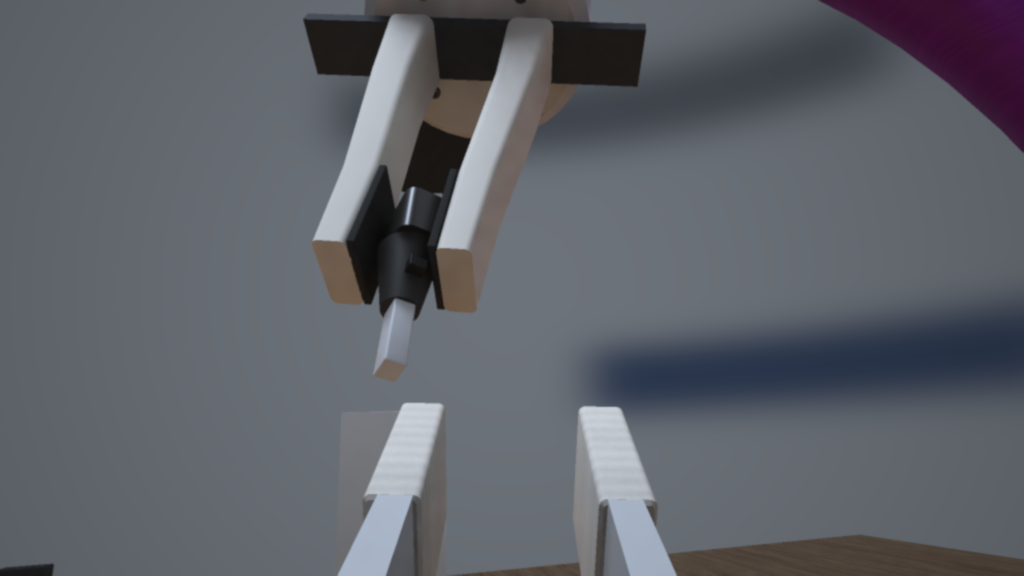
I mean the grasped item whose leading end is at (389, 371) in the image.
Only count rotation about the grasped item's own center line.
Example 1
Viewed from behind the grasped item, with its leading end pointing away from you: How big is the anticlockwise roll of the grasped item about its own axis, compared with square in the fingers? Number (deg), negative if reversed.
30
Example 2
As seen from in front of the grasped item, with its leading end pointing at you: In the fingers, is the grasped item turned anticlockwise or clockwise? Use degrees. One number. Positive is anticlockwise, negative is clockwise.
-30
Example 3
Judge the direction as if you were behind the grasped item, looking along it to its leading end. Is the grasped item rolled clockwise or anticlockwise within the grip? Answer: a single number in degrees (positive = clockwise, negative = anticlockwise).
-30
